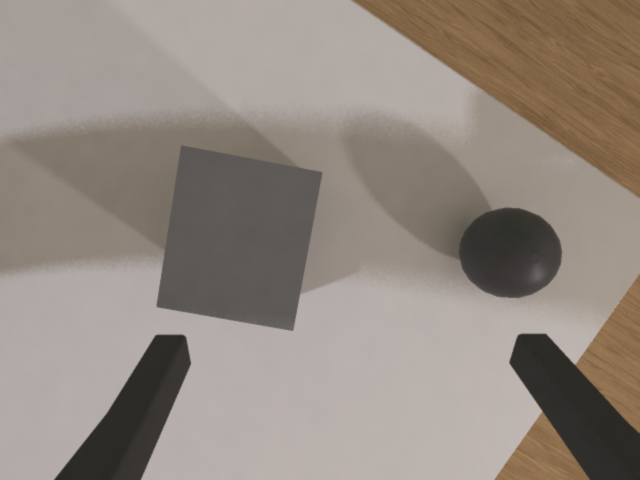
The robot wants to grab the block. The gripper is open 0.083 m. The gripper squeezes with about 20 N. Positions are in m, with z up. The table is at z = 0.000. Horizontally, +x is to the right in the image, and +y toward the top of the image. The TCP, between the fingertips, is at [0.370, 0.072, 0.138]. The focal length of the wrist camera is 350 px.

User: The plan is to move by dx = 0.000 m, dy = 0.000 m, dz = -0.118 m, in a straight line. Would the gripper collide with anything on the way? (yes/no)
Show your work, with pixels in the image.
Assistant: Path of the gripper's tip: [352, 349] to [330, 271]
Height above the table: 0.138 m to 0.020 m
After 0.067 m, a finger hits the block at [228, 300].
Answer: yes

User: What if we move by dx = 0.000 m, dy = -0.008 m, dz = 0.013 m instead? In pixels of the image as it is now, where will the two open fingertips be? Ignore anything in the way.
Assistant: [166, 409] and [542, 407]

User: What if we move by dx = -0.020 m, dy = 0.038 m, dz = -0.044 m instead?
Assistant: [174, 205] and [397, 206]
